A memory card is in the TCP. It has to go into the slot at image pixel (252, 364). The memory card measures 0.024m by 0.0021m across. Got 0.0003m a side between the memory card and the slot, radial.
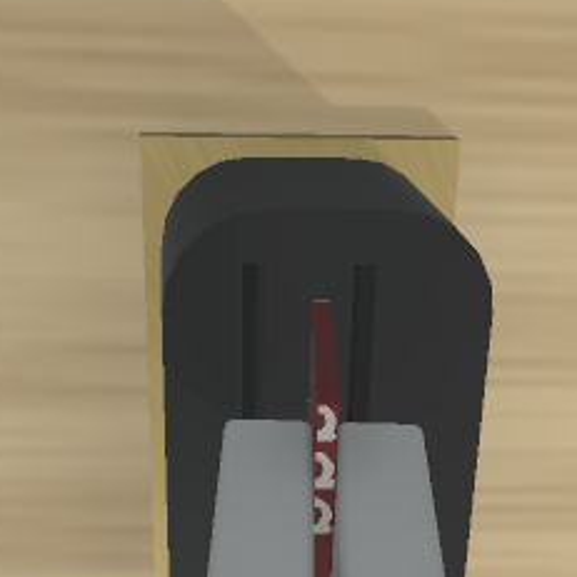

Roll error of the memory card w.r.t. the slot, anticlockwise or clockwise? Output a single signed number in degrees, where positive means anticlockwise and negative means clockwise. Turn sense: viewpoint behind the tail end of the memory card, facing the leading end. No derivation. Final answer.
-0.3
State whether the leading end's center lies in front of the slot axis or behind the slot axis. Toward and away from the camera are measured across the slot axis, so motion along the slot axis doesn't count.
behind
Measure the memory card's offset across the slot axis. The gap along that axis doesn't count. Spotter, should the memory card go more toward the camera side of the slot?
Yes
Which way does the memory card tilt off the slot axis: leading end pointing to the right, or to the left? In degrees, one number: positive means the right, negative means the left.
5.8
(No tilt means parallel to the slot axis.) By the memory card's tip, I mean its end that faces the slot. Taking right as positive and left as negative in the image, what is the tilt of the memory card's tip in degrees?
5.8°
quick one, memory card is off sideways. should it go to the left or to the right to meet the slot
to the left
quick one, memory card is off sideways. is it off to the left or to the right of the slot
to the right
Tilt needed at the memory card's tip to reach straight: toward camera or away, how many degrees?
Toward, 1.7°
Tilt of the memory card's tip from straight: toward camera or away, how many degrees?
Away, 1.7°
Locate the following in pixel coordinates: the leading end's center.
(318, 400)
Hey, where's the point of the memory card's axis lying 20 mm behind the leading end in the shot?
(320, 471)
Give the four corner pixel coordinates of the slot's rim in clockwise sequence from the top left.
(242, 264), (265, 264), (262, 457), (241, 457)
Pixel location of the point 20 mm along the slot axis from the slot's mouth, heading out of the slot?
(266, 427)
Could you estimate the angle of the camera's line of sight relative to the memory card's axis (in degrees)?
21.0
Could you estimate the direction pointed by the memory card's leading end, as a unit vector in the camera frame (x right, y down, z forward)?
[0.00, -0.45, 0.89]
